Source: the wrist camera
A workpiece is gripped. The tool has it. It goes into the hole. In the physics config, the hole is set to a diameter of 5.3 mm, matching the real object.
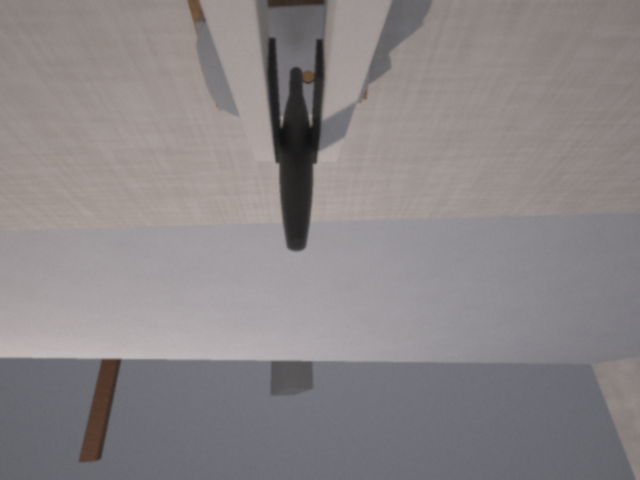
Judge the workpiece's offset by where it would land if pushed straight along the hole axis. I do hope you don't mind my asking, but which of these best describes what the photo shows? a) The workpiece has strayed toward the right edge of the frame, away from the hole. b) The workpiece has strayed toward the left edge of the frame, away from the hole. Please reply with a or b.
b
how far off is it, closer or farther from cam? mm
closer, 7.4 mm
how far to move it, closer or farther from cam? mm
farther, 7.4 mm
